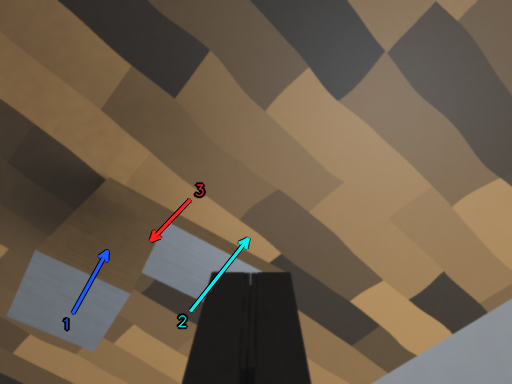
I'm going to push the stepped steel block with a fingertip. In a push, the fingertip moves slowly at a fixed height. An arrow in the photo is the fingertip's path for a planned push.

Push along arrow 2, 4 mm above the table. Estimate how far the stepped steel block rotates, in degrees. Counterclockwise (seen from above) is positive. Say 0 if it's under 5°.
44
